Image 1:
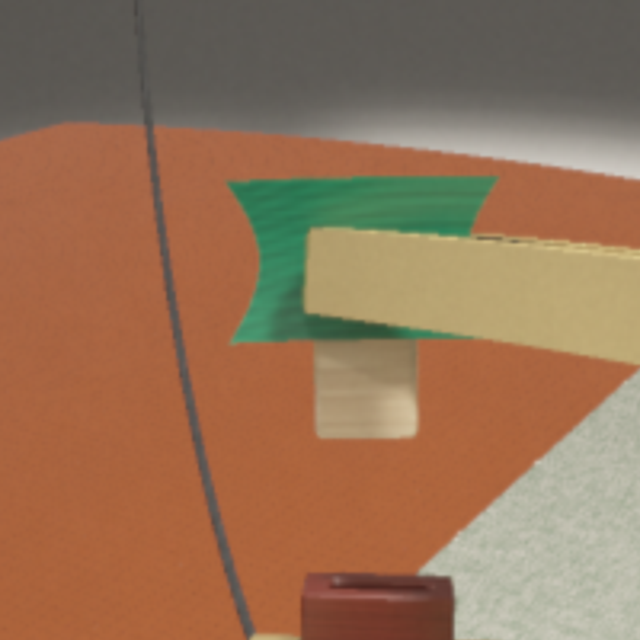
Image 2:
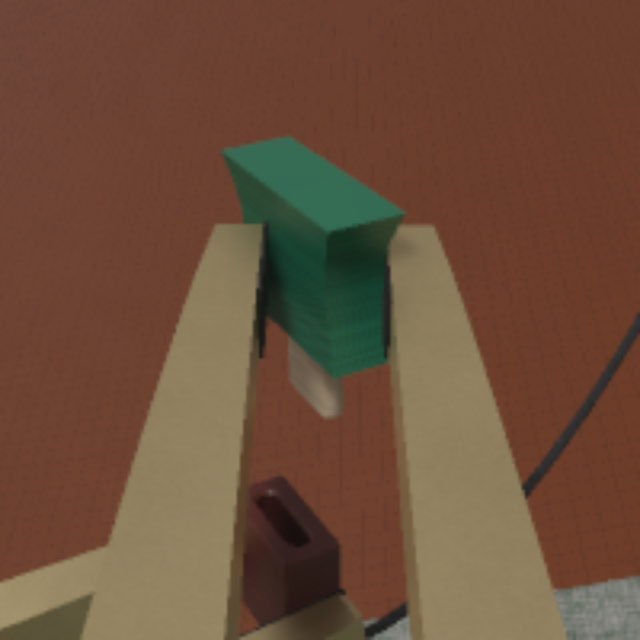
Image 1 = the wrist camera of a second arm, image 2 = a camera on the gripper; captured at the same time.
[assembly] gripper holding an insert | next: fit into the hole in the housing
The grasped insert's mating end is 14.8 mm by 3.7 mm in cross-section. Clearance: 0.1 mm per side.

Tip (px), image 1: (366, 435)
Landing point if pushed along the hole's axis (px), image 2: (319, 494)
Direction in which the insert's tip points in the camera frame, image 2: [0.01, 0.91, 0.42]
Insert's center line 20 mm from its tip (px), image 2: (311, 286)
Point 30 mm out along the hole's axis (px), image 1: (385, 378)
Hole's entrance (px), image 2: (282, 517)
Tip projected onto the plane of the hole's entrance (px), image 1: (363, 566)

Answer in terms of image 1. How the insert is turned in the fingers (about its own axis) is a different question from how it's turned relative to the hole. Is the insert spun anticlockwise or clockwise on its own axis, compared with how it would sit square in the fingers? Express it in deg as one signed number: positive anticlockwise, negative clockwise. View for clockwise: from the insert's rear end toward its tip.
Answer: +27
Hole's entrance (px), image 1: (379, 584)
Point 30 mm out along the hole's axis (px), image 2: (275, 365)

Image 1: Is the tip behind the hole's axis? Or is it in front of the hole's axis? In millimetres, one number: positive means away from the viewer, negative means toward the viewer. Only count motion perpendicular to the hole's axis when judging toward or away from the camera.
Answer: +8.1

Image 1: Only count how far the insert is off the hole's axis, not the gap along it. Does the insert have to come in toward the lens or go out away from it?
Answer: in

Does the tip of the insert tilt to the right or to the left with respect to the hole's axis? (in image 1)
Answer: Right
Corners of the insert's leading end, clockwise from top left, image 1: (319, 434), (414, 432), (414, 437), (318, 438)
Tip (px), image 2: (316, 397)
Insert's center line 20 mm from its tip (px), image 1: (364, 299)

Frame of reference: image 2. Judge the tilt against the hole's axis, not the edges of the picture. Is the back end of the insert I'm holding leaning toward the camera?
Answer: No.

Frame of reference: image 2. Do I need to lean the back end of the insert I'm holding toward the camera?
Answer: Yes.
